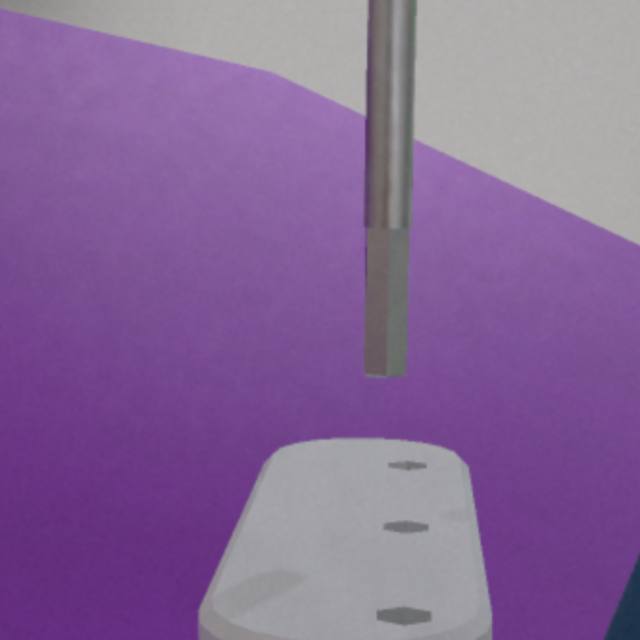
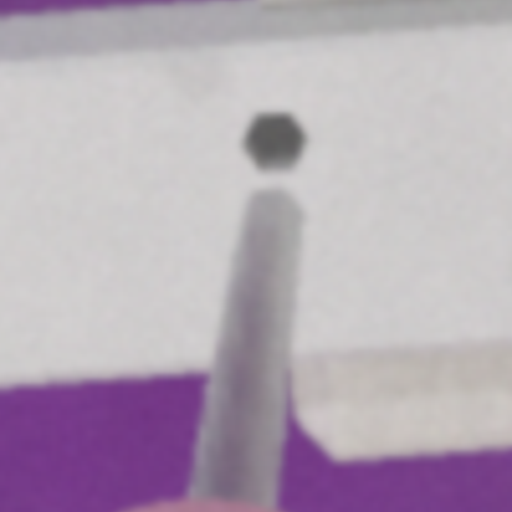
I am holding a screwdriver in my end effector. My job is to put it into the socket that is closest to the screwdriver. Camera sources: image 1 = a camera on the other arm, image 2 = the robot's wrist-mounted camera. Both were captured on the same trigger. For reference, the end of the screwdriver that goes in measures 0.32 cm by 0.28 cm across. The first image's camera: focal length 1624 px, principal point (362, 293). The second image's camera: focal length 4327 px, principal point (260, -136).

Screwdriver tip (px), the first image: (384, 375)
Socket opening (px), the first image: (406, 527)
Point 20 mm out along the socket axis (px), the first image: (412, 233)
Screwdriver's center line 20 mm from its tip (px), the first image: (390, 76)
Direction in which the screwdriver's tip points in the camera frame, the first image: [-0.02, 0.99, 0.10]
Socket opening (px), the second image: (275, 142)
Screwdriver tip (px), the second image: (272, 215)
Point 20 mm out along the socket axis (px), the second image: (263, 223)
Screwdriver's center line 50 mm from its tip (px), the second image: (234, 488)
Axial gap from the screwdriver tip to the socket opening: 1.04 cm
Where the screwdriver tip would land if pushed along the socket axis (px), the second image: (277, 173)
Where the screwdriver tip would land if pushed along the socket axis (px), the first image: (381, 526)
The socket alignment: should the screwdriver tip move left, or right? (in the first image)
Right
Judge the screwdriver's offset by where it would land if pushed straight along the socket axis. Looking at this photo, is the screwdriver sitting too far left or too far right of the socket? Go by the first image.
It's sitting too far left.
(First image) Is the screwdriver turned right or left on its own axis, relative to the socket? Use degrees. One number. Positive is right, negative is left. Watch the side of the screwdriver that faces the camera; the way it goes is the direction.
5.3
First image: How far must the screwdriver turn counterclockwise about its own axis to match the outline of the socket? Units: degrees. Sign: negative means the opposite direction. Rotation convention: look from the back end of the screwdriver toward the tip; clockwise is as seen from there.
-5.3
